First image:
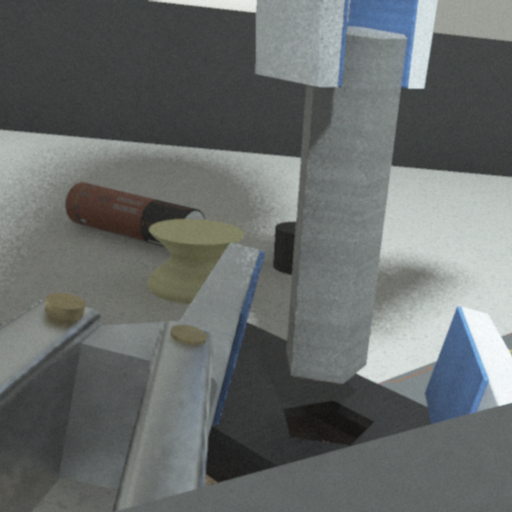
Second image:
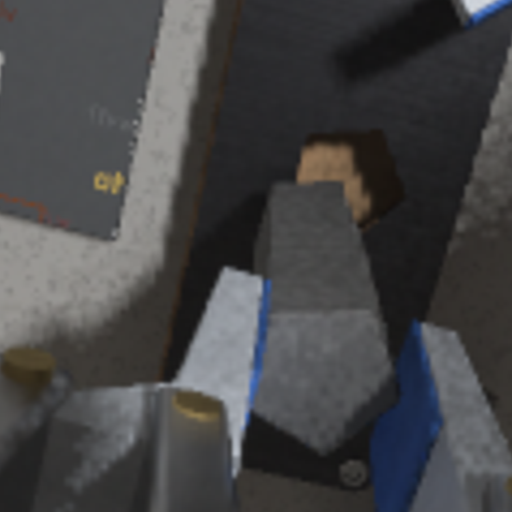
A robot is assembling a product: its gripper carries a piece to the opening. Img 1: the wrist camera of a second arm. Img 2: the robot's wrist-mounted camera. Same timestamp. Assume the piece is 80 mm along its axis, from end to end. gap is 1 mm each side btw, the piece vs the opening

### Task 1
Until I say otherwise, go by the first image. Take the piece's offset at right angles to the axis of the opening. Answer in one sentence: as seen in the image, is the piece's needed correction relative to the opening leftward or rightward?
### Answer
Its needed correction is rightward.
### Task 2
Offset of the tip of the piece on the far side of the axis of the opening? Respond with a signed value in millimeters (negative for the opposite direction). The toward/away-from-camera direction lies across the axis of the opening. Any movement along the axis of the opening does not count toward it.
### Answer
9.9
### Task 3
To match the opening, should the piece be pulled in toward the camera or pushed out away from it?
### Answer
Pulled in
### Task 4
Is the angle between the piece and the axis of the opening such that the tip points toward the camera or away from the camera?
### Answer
Away
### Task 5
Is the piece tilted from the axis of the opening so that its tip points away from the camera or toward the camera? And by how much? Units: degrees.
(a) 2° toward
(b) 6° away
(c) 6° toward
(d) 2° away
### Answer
d
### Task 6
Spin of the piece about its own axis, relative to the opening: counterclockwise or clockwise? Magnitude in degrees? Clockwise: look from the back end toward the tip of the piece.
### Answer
2° clockwise
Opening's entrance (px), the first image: (326, 422)
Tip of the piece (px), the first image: (323, 366)
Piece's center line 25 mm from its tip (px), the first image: (332, 273)
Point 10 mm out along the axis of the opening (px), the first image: (329, 385)
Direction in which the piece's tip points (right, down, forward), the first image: [-0.11, 0.90, 0.43]
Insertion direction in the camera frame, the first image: [-0.10, 0.91, 0.40]
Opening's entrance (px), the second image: (347, 182)
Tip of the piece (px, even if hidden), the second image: (308, 227)
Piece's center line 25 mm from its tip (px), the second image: (311, 263)
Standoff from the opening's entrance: 10.5 mm
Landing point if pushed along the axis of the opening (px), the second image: (308, 213)
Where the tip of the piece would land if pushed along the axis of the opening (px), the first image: (320, 403)
